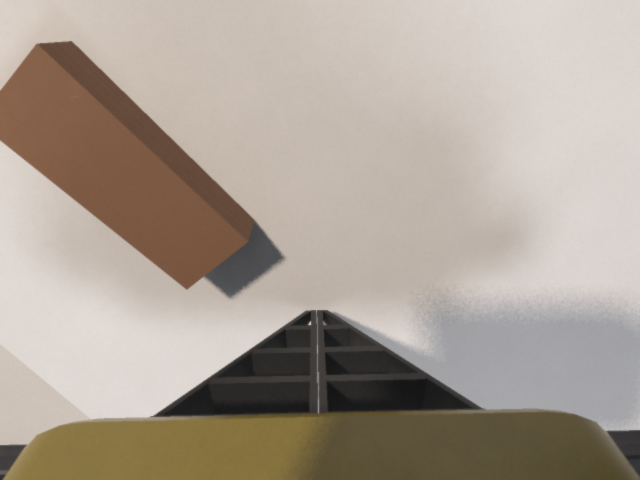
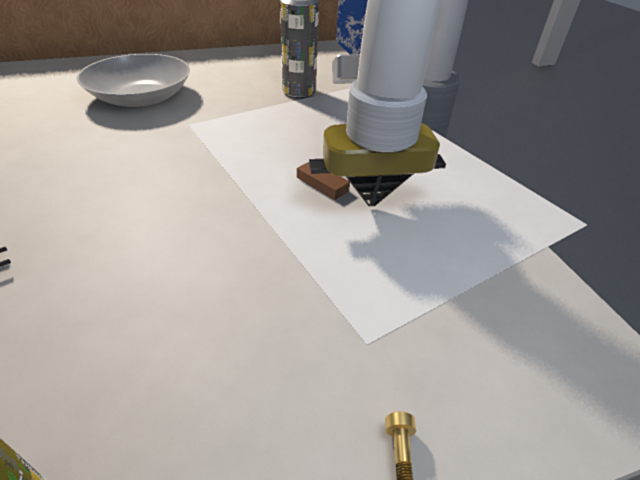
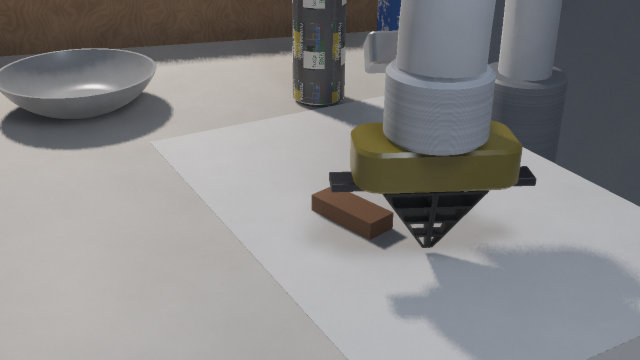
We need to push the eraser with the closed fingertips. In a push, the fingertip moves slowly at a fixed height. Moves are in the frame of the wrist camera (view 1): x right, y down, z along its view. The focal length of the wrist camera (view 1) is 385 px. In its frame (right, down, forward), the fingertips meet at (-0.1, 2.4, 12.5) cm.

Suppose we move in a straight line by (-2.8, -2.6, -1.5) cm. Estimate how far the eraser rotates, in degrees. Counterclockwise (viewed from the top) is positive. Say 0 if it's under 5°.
0

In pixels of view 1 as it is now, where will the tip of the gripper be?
(218, 234)

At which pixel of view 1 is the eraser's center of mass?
(134, 177)
